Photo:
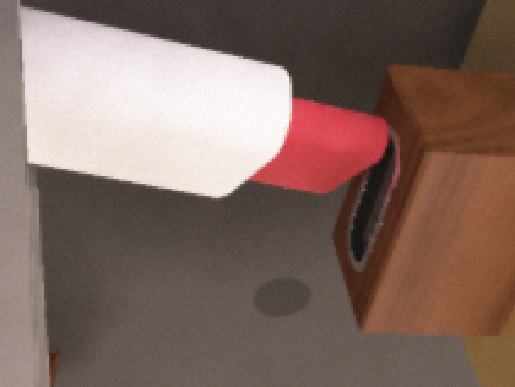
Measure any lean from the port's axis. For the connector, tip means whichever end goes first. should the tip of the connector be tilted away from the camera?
no

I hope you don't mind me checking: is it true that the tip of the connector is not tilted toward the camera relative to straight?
Yes

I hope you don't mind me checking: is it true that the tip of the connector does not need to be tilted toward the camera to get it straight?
No

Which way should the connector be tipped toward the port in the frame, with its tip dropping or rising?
rising

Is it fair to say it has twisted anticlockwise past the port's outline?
No

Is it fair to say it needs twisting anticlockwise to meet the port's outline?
Yes

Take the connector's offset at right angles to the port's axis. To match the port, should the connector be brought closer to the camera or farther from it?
Closer

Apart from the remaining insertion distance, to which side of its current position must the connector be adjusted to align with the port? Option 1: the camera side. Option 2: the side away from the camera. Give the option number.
1

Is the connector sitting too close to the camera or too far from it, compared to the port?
Too far

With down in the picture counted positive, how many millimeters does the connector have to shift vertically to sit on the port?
4.2 mm
